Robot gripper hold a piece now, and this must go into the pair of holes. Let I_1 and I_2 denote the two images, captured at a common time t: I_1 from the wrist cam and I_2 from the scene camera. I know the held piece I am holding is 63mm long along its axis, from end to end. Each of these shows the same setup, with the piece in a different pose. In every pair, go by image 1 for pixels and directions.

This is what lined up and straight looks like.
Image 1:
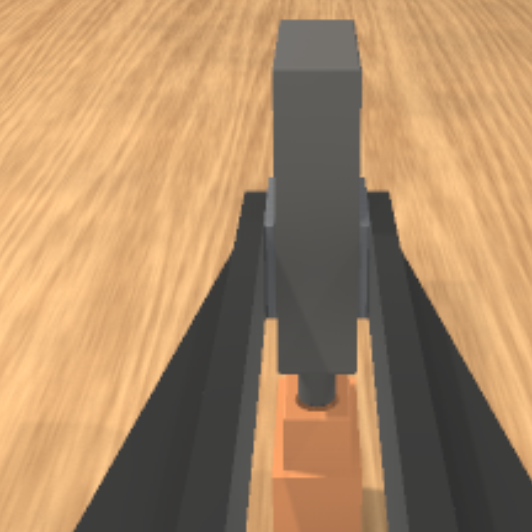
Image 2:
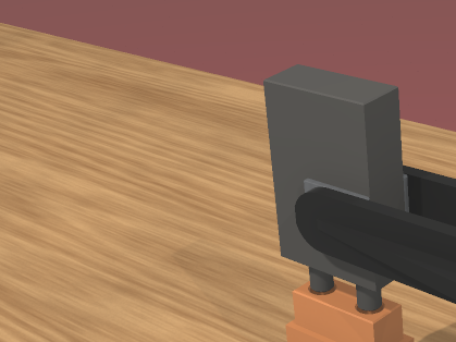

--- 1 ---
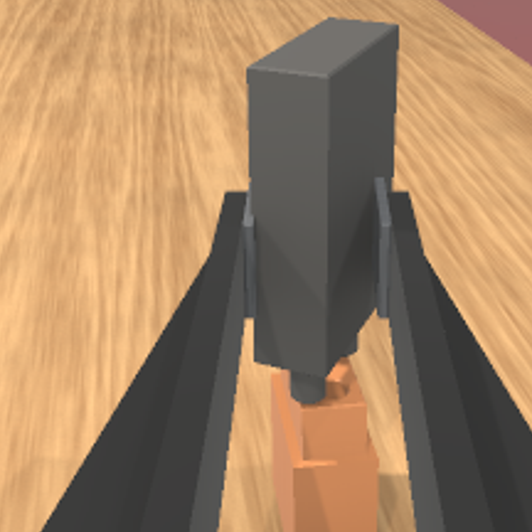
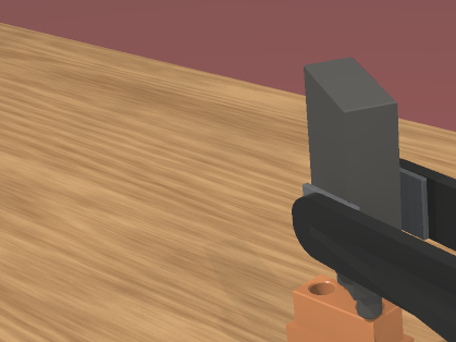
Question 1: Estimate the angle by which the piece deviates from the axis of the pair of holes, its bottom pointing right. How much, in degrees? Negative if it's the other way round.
0
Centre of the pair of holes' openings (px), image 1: [321, 365]
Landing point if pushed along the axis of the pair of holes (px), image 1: [325, 378]
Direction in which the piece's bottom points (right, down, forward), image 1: [0.00, 0.90, 0.43]
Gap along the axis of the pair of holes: 0.0015 m

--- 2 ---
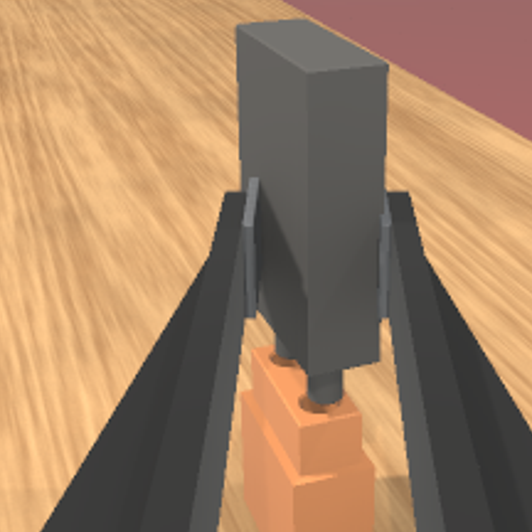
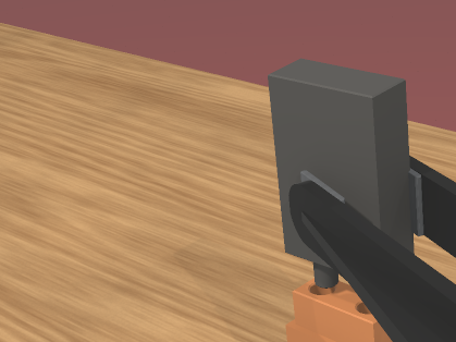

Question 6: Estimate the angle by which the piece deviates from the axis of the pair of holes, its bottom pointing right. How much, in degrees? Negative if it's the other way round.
0
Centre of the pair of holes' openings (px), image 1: [303, 378]
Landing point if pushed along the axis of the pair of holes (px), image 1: [307, 383]
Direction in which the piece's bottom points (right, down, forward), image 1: [0.00, 0.91, 0.41]
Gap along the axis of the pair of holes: 0.0022 m

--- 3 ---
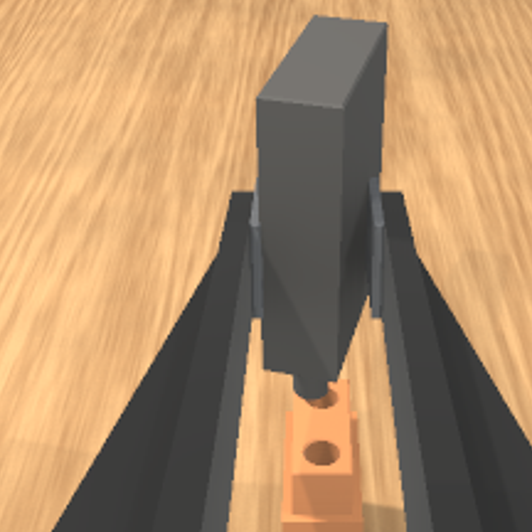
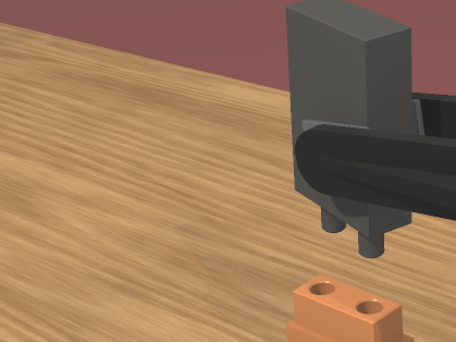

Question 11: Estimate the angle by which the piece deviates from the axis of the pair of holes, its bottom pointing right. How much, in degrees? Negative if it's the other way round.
-1
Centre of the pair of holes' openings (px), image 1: [322, 422]
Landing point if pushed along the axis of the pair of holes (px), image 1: [321, 436]
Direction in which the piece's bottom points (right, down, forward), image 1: [-0.01, 0.84, 0.55]
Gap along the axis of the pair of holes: 0.0189 m

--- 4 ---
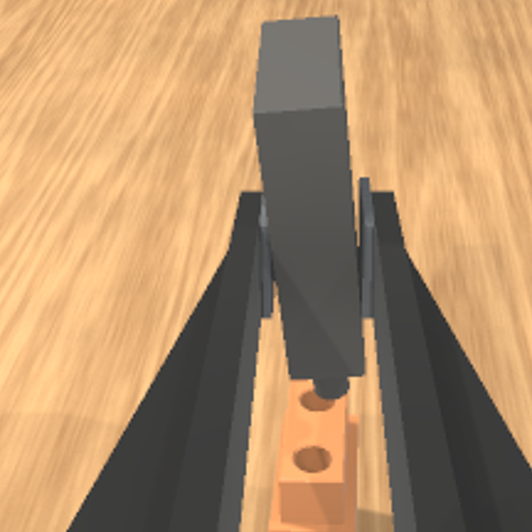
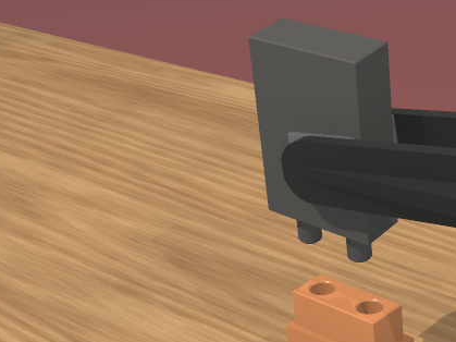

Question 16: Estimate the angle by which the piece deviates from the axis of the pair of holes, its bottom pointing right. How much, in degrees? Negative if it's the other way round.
4
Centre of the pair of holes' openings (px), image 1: [315, 427]
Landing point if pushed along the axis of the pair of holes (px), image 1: [331, 409]
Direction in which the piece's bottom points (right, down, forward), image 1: [0.09, 0.82, 0.56]
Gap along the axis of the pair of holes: 0.0125 m
